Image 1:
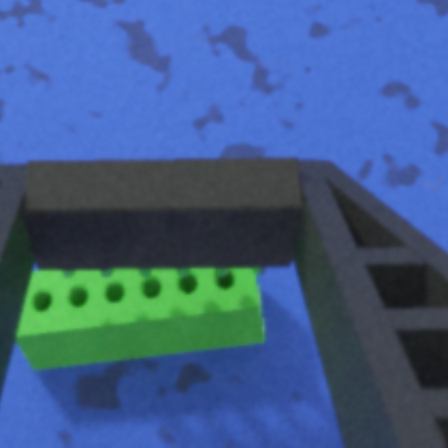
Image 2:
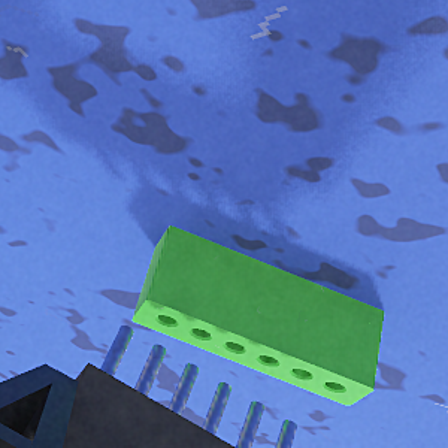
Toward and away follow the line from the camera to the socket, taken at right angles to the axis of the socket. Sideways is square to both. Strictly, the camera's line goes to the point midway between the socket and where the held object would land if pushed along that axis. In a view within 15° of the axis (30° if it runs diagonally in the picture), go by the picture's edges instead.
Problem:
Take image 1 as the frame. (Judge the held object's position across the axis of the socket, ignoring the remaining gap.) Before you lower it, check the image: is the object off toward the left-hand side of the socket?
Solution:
No
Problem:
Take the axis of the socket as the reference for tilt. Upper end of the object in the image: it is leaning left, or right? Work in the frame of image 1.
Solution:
right
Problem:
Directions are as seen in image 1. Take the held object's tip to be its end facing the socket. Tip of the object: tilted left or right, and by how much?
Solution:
Left by 5.9°
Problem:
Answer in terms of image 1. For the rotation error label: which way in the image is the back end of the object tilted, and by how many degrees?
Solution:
Right, 5.9°
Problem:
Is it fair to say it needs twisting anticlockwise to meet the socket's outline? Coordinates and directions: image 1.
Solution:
Yes
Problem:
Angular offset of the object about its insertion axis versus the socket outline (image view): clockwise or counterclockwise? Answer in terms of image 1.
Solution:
clockwise
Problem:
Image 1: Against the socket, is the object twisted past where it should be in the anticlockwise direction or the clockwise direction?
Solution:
clockwise
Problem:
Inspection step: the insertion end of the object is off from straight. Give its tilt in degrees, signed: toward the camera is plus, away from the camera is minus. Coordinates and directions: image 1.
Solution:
-7.4°
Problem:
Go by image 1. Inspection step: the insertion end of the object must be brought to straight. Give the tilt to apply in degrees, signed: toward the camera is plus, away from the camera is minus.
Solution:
7.4°
